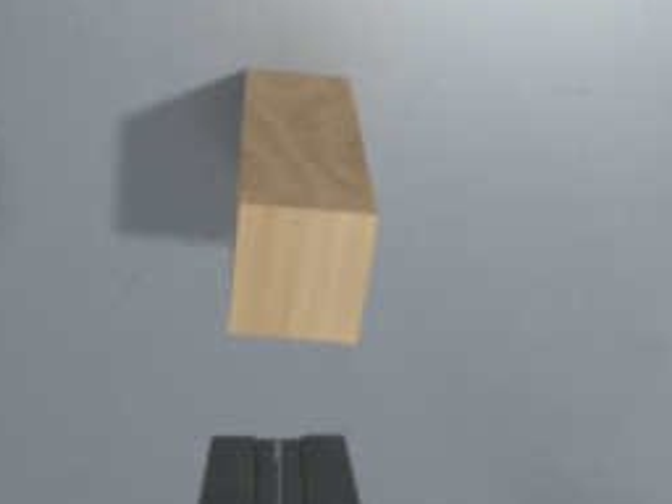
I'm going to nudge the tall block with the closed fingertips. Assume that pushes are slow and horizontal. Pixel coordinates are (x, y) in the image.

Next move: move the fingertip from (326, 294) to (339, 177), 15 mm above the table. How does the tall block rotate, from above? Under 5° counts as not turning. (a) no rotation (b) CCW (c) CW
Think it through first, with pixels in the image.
In the image, it goes mostly up.
The center of mass is at (295, 190). Projected to the push's height, it's at (293, 146).
The push's line passes right of the center of mass.
Pushing up, right of the center of mass, turns it counterclockwise.
Answer: b
